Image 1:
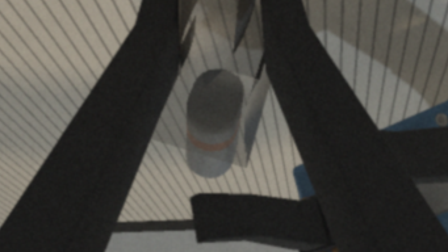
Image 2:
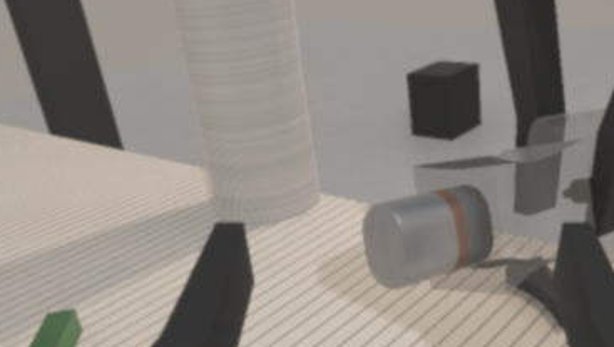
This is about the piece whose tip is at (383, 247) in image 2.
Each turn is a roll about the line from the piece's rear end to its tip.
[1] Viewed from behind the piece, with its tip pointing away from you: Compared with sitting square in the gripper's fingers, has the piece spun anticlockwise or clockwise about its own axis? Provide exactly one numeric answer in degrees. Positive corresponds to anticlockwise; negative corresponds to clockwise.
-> -17

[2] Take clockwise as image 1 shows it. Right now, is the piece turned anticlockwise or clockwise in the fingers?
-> clockwise

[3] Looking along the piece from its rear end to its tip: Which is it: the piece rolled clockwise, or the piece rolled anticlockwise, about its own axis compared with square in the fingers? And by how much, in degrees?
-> 17° clockwise

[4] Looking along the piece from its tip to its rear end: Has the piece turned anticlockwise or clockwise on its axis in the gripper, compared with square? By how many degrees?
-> 17° anticlockwise
